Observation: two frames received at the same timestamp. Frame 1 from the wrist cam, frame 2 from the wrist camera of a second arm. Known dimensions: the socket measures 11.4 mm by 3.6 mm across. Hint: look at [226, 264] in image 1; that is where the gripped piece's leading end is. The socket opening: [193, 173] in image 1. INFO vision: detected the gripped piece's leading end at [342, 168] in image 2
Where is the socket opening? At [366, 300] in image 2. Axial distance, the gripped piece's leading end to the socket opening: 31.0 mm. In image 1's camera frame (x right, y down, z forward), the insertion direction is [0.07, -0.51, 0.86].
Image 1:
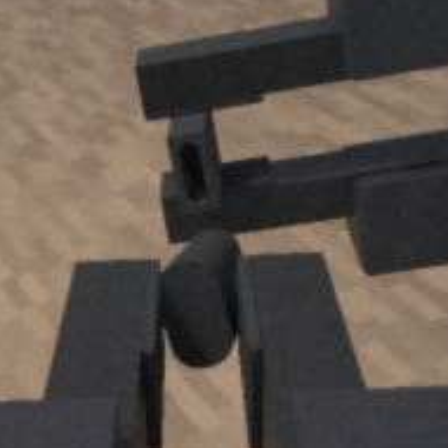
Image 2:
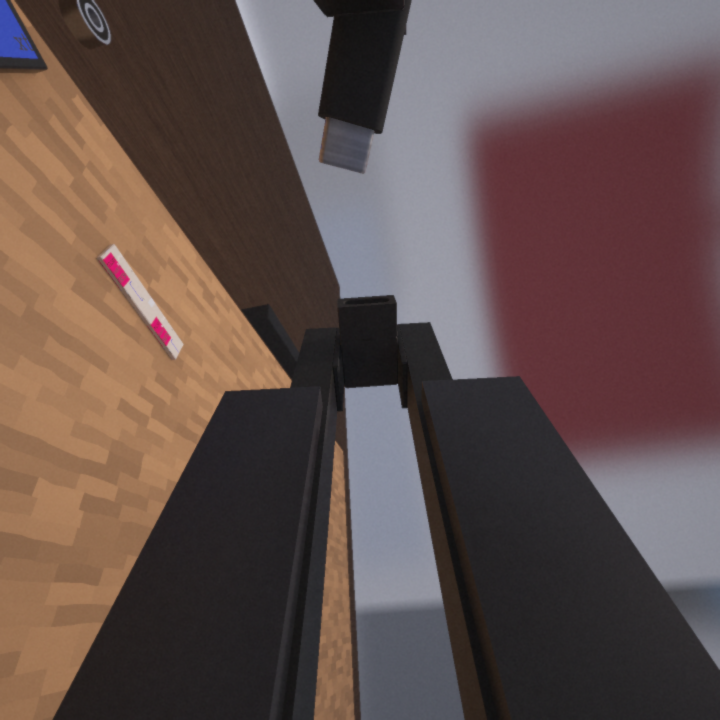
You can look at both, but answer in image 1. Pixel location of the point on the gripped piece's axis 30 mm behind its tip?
[196, 311]
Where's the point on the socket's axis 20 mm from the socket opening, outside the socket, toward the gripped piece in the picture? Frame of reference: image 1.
[188, 218]
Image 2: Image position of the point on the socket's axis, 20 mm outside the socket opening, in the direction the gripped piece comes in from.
[361, 219]
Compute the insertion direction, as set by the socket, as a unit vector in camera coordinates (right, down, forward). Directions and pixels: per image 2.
[0.06, 0.89, 0.46]
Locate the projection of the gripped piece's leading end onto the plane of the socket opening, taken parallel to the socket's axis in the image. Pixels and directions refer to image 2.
[352, 309]
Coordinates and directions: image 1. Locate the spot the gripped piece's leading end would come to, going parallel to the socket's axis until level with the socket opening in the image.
[228, 187]
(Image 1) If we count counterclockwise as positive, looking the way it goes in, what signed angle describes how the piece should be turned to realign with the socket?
-6°
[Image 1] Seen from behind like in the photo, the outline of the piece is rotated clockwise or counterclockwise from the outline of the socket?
counterclockwise
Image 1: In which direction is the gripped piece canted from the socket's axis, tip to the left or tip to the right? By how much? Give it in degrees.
right, 8°
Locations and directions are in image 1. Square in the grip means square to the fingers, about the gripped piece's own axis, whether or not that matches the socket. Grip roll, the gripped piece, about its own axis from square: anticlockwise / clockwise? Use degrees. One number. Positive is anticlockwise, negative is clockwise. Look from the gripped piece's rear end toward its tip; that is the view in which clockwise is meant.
13
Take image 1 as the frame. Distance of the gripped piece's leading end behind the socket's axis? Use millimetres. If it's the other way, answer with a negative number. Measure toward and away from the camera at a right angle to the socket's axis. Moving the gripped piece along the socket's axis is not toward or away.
2
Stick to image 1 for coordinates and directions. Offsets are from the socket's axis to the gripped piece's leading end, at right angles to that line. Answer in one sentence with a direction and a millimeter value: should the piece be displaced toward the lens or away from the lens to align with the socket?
It should be displaced 2 mm toward the lens.
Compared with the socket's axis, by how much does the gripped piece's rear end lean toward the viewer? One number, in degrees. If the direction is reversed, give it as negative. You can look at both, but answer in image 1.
15
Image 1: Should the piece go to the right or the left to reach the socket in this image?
The left
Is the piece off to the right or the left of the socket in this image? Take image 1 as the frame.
The right
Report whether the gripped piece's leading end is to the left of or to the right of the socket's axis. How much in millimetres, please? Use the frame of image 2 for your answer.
left, 4 mm
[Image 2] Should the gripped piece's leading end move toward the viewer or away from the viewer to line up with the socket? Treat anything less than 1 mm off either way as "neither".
away
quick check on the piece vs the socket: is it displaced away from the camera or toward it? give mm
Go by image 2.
toward the camera, 6 mm
